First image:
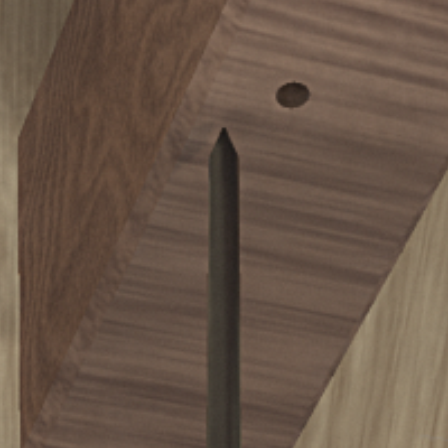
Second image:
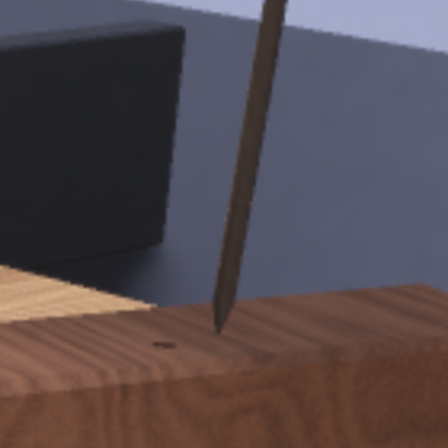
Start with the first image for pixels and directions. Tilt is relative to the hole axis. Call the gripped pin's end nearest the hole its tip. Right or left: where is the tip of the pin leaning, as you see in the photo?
right
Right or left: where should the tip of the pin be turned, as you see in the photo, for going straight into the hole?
left
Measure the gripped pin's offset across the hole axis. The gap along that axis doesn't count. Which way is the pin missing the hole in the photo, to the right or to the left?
It's missing it to the left.
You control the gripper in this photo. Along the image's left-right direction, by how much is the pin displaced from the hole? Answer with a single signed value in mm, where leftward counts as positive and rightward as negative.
+5 mm
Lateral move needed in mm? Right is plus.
5 mm
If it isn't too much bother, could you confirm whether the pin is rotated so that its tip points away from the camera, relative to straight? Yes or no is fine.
Yes
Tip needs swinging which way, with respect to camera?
Toward the camera.
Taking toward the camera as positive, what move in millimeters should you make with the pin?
1 mm
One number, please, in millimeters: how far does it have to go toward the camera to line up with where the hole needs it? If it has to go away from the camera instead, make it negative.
+1 mm
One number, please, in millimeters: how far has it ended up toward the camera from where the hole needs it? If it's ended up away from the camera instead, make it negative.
-1 mm
